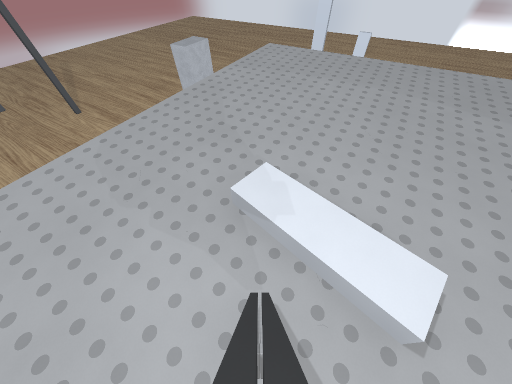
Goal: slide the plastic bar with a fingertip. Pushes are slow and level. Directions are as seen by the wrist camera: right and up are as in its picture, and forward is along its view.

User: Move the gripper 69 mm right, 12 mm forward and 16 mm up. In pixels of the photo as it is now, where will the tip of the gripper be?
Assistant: (375, 260)

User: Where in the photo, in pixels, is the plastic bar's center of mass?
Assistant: (317, 231)

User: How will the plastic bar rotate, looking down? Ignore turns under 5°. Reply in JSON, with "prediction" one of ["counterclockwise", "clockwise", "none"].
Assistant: {"prediction": "counterclockwise"}

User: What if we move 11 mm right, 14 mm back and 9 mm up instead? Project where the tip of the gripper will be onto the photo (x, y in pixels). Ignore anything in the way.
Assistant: (283, 294)
